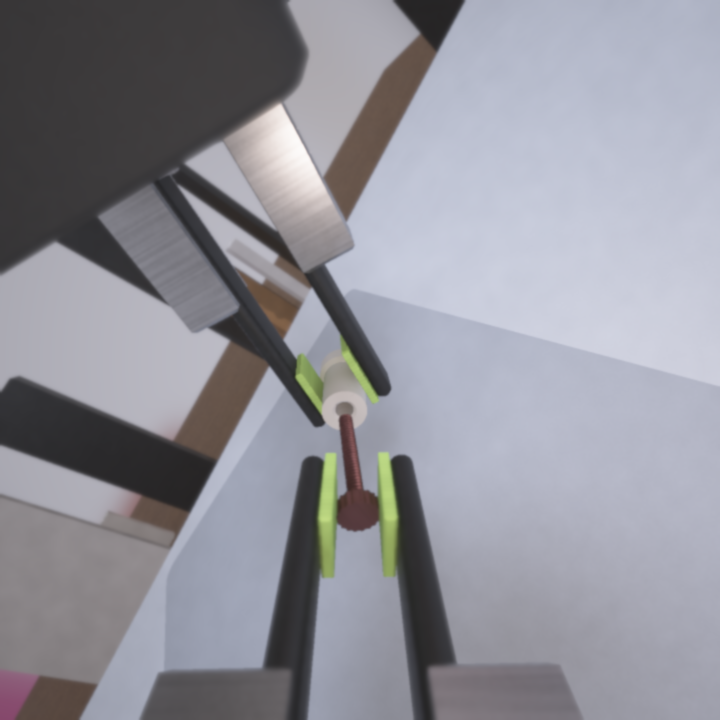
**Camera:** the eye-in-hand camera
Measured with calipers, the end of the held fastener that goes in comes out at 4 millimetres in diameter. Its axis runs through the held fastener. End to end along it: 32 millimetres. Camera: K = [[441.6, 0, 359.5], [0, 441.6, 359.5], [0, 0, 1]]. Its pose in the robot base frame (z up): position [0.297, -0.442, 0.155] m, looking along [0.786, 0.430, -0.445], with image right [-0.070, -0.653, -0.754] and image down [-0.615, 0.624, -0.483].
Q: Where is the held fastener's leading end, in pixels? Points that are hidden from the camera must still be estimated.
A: (345, 418)
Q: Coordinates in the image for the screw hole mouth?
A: (344, 411)
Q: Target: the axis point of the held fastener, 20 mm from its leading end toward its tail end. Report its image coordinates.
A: (353, 474)
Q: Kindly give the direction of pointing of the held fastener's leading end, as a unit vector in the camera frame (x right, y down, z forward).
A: [-0.12, -0.53, 0.84]
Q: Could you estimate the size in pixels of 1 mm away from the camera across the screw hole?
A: 2.9
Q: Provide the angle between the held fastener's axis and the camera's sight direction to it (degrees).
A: 40
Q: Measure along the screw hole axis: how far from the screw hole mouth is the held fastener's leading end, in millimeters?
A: 12.0 mm
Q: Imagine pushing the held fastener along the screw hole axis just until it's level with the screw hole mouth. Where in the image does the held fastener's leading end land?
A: (344, 397)
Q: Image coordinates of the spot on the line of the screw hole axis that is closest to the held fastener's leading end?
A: (345, 433)
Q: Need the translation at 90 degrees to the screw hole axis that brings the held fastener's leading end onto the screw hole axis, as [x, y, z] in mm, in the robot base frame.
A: [-1.1, 3.7, -2.9]
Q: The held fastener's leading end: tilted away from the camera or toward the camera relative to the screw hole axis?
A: Toward
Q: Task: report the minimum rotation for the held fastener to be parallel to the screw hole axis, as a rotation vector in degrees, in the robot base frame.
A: [-1, 8, 4]
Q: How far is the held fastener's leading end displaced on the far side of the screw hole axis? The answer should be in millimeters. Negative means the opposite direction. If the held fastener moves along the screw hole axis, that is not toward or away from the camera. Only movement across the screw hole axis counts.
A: -4.8
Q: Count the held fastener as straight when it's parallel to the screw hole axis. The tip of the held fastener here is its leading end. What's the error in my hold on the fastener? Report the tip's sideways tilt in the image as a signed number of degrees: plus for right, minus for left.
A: -4°
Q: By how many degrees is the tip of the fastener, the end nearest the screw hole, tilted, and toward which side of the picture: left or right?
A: 4° to the left
